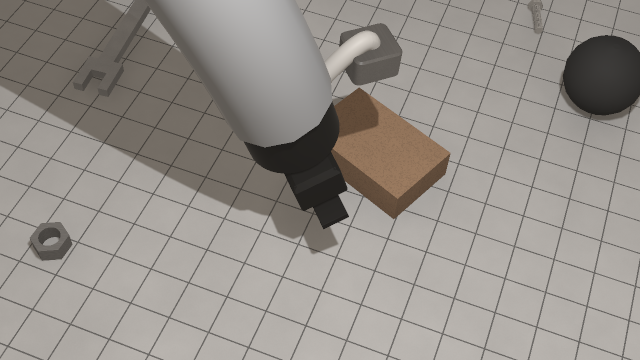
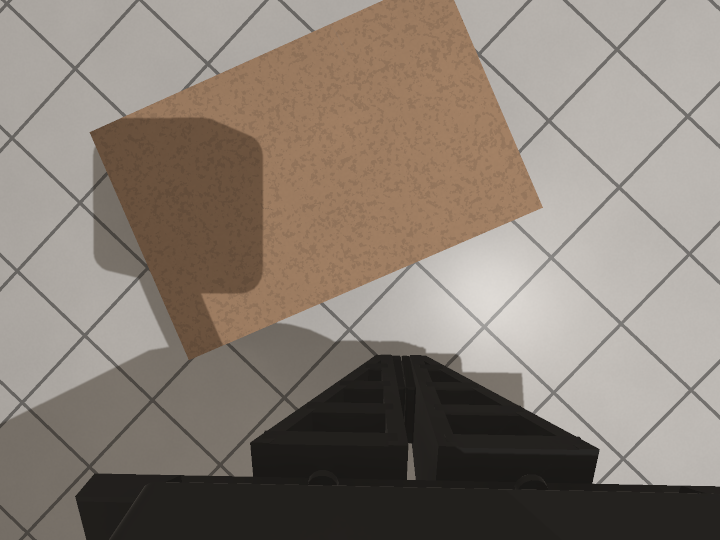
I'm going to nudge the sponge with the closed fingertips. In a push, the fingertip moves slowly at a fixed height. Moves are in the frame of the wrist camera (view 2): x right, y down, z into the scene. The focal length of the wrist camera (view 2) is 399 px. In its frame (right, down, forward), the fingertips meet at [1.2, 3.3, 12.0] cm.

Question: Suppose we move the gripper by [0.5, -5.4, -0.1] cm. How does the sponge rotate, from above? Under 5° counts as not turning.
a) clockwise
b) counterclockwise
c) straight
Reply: b

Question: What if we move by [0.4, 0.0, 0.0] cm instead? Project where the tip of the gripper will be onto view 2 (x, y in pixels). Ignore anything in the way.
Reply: [414, 380]

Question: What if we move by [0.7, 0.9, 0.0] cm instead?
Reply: [422, 409]

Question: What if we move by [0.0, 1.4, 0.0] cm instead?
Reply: [399, 426]
